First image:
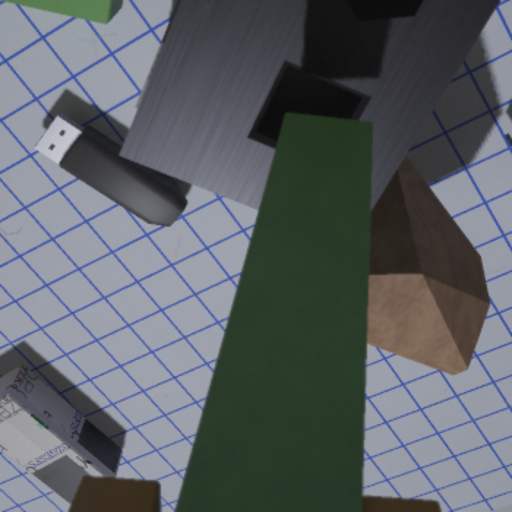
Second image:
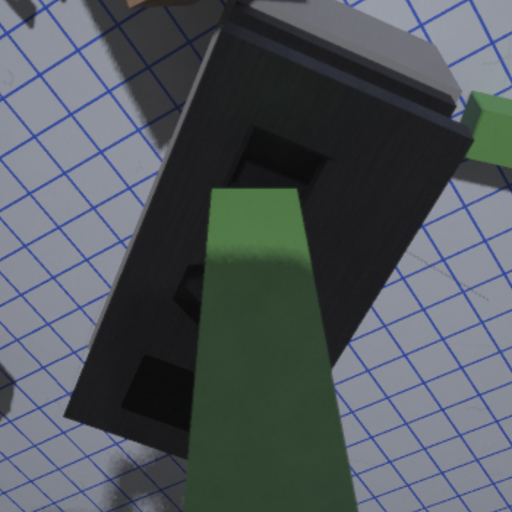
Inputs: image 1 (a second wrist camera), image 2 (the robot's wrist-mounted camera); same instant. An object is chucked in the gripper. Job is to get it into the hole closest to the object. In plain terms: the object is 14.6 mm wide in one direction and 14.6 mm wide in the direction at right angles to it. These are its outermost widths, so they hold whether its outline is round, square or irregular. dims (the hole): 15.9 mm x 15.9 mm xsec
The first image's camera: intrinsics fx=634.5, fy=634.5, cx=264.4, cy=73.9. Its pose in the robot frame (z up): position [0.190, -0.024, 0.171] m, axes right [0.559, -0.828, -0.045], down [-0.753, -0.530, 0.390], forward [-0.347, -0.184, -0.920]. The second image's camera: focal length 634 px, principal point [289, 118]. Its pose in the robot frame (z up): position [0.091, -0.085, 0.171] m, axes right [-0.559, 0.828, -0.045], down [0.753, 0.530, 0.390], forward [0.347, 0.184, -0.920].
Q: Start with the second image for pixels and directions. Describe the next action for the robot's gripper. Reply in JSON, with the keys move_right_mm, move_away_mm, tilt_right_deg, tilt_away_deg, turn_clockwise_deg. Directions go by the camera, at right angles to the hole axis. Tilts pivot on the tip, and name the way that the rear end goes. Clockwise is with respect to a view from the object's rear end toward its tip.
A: {"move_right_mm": 2.6, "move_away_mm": -1.3, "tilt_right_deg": -6, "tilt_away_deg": 4, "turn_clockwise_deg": 22}
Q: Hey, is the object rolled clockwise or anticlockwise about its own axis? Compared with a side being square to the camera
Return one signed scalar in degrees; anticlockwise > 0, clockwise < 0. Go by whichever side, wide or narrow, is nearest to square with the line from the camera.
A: -3.3
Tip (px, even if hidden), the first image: [326, 152]
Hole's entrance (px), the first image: [308, 117]
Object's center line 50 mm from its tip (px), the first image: [287, 418]
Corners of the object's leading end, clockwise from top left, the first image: [288, 113], [370, 122], [361, 189], [284, 180]
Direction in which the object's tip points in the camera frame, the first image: [0.16, -0.43, 0.89]
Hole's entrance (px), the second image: [274, 179]
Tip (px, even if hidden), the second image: [253, 224]
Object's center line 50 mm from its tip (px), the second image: [264, 465]
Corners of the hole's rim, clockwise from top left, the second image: [253, 131], [328, 162], [295, 225], [223, 196]
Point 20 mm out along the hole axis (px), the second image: [267, 236]
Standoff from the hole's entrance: 0.0149 m
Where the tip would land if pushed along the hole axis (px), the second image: [261, 183]
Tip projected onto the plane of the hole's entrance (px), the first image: [322, 113]
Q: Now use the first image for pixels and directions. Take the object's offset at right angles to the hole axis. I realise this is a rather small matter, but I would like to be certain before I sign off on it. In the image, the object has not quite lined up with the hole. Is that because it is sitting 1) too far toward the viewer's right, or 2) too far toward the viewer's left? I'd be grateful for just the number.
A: 1
